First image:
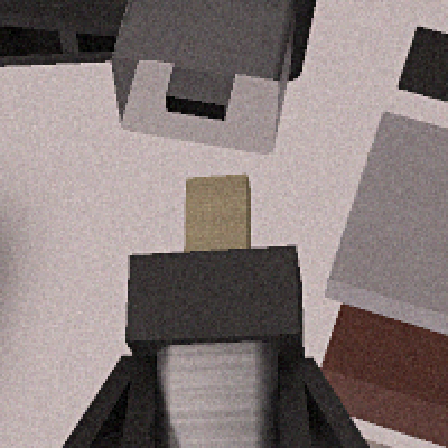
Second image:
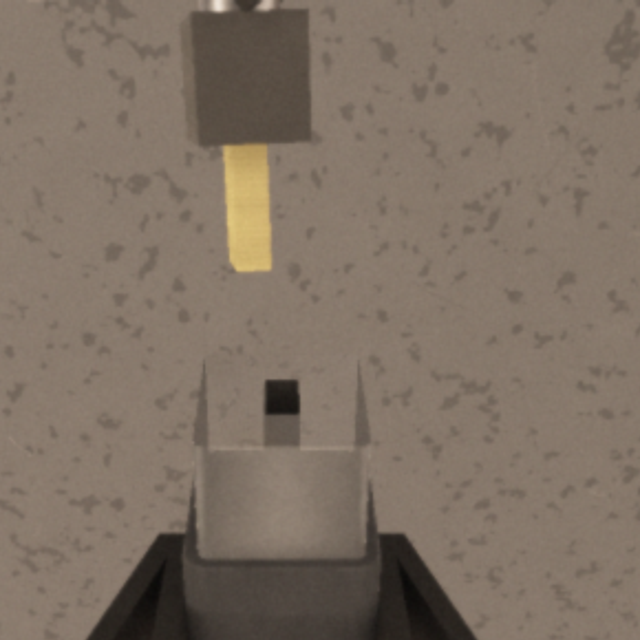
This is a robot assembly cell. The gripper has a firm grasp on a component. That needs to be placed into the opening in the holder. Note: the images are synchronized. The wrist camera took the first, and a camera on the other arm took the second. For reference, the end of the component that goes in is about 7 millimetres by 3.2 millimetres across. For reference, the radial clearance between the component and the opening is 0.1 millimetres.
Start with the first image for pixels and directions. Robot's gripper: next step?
Tilt the component's tail end 11 deg to the left and 3 deg further from the camera, pivoting on its tip. Turn it 8 deg clockwise, as seen from its tail end. Shift the component 5 mm to the left and 4 mm further from the camera. Then push it straight in.
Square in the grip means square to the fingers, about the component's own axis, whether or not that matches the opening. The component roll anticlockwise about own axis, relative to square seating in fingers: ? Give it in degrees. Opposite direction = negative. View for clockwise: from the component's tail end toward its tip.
8
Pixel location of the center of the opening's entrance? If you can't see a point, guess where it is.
(195, 108)
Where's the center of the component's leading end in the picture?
(218, 182)
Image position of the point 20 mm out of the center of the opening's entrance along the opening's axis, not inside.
(158, 256)
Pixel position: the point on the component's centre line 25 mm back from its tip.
(216, 392)
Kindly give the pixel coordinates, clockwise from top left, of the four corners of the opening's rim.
(165, 95), (225, 105), (224, 121), (166, 111)
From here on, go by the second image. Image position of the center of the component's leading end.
(250, 265)
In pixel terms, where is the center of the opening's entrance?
(281, 396)
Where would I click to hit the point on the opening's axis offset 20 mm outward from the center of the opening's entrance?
(281, 182)
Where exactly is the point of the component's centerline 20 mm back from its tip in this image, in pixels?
(239, 28)
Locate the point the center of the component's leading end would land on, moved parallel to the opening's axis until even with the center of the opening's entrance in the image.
(251, 373)
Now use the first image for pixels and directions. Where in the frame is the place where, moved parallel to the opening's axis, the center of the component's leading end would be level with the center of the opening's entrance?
(237, 101)
